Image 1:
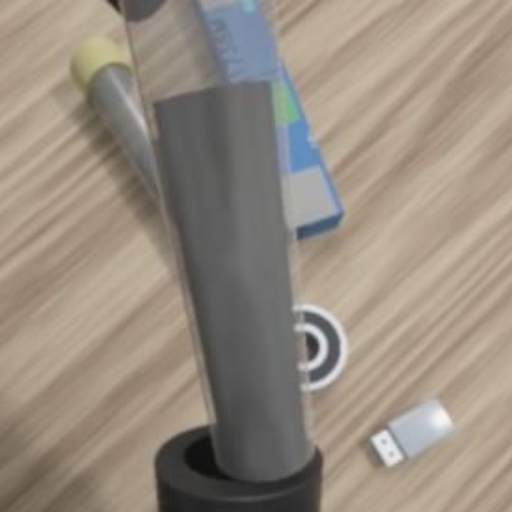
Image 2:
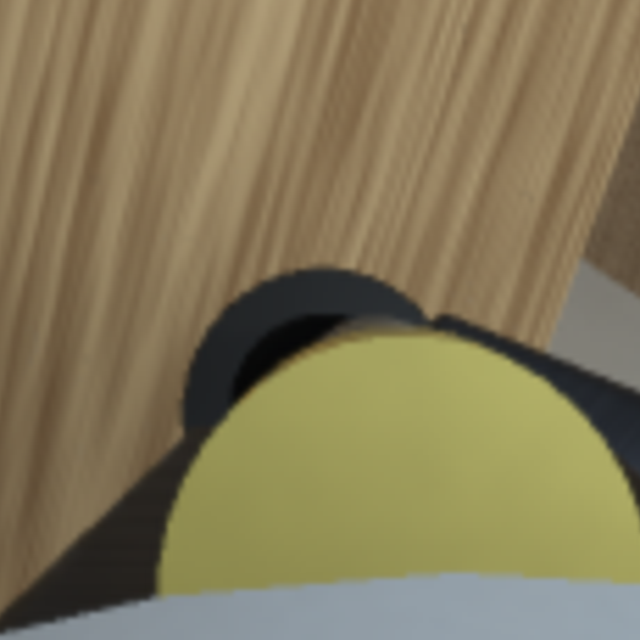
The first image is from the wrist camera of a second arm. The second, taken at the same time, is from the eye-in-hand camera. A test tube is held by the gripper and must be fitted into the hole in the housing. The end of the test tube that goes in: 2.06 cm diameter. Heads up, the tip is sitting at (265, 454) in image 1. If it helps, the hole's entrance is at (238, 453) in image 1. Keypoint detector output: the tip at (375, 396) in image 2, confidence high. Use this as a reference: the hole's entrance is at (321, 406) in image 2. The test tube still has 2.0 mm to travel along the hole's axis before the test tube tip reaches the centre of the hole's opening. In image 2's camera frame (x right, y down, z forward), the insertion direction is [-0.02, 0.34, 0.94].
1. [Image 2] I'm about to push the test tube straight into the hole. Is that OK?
No. Tilt the test tube's tail end 11 deg up in the image, pivoting on its tip. Move the test tube 7.1 mm left. Then push it straight in.
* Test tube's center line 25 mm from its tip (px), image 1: (248, 343)
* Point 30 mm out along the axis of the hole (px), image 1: (236, 316)
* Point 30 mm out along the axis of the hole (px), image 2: (315, 375)
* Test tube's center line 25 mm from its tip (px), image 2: (378, 415)
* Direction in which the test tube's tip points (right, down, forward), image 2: [-0.02, 0.15, 0.99]
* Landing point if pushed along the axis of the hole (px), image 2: (375, 398)
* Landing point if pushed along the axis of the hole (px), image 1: (265, 462)
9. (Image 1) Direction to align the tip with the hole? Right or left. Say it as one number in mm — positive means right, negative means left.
-5.8
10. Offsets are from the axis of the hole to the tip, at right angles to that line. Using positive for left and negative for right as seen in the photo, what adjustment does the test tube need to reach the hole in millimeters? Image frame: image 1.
+5.8 mm
